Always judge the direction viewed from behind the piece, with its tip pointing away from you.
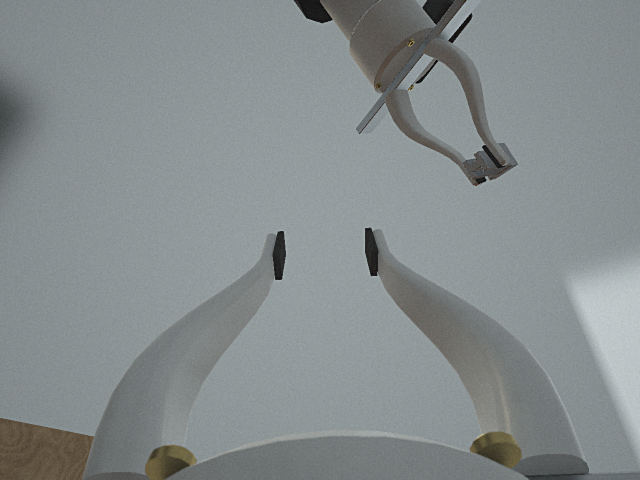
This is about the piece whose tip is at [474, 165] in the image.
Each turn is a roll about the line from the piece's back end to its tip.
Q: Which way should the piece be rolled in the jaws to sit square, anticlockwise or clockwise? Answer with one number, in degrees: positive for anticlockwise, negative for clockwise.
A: -4.5
